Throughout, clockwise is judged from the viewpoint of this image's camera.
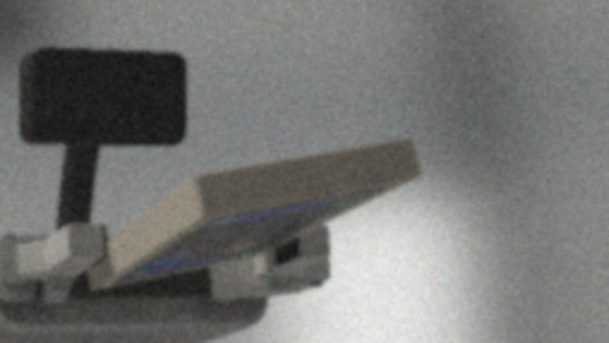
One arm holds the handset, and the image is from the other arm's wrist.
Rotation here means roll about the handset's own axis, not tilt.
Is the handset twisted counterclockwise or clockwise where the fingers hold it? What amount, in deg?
11° counterclockwise
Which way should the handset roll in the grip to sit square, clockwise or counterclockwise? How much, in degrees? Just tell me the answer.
11° clockwise
